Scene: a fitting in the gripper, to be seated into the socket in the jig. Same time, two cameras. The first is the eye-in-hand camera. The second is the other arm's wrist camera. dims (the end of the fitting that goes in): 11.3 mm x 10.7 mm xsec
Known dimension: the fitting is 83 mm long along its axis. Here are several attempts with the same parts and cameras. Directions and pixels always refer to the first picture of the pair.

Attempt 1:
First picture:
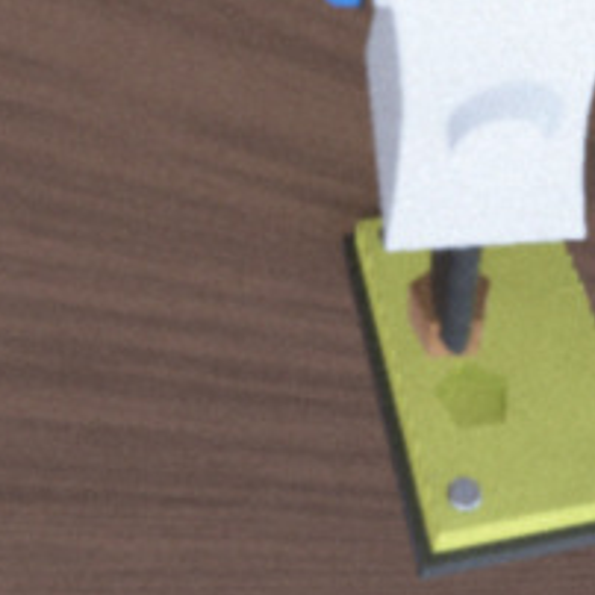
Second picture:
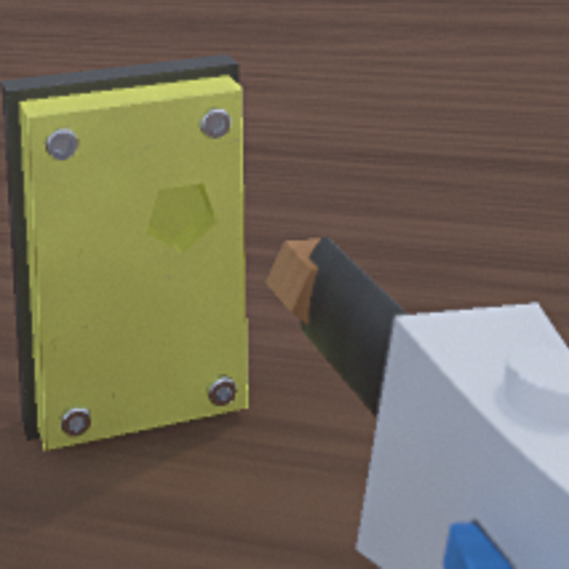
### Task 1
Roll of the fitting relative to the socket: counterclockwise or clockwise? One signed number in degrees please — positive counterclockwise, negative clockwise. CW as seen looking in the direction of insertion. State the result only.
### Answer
-8
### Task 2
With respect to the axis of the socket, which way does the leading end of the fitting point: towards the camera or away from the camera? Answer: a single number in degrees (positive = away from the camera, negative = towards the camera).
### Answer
-1
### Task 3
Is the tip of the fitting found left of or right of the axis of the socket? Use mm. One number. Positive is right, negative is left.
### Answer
-6.4
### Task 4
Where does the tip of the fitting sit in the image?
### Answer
(448, 328)

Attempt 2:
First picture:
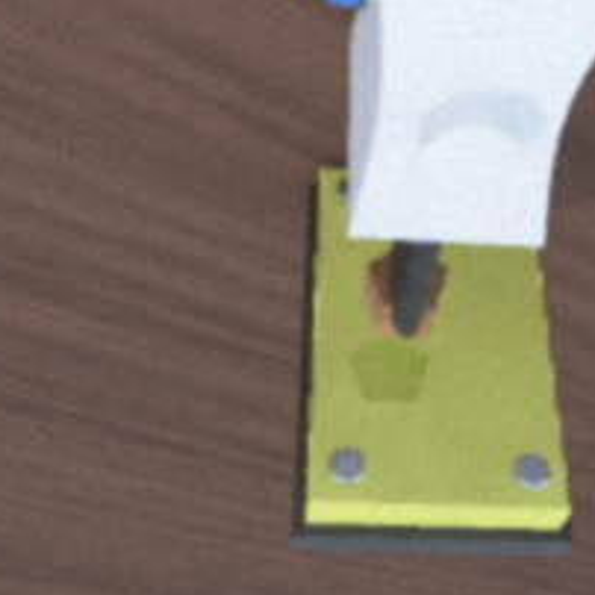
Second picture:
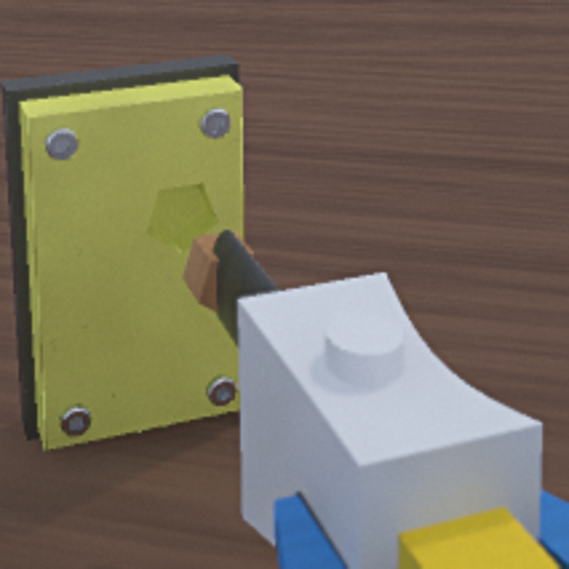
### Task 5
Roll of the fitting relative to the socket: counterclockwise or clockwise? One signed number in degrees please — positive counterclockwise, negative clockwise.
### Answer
0
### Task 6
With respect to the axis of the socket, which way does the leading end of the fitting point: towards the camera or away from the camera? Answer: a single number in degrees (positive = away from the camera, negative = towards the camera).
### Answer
0
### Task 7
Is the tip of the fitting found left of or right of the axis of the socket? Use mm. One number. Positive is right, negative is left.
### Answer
0.0
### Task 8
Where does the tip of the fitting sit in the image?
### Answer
(401, 310)
